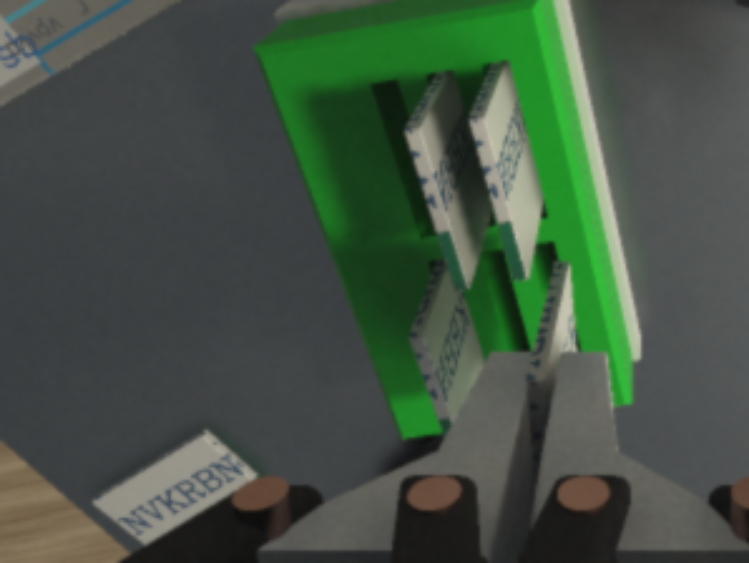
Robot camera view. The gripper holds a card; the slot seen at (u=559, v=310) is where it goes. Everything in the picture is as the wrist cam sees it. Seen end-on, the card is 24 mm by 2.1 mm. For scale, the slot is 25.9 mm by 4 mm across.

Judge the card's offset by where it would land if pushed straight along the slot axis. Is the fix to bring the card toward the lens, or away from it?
Away from the lens, 4.6 mm.
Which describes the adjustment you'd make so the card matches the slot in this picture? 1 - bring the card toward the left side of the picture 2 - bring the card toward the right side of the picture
1
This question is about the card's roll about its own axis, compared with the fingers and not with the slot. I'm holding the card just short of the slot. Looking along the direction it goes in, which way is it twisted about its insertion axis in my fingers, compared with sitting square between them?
Counterclockwise
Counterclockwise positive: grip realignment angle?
-2°
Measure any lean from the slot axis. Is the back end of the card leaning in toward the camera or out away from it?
toward
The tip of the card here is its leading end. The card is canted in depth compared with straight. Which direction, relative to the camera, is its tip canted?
Away from the camera
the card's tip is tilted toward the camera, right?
no
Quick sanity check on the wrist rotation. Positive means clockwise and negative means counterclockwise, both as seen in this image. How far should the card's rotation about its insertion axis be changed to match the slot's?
-7°
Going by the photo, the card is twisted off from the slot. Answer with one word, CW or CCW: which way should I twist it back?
CCW
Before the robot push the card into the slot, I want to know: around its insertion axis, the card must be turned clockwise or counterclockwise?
Counterclockwise
